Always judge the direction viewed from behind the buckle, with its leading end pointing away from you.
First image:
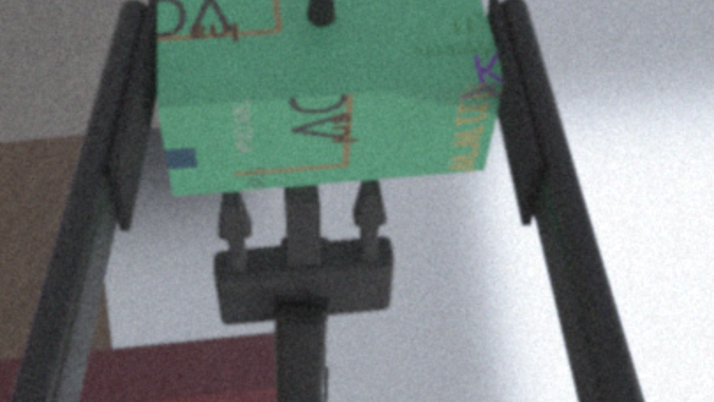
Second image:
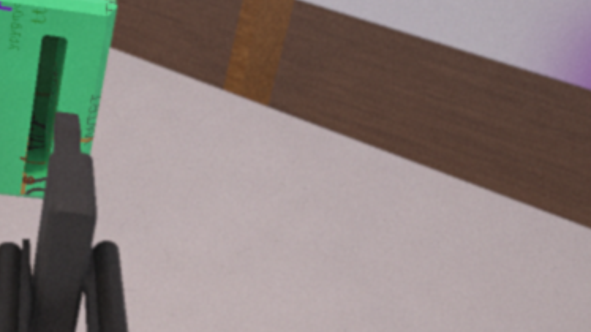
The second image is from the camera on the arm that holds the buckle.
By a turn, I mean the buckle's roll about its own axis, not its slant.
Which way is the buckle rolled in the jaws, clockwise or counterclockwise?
Clockwise
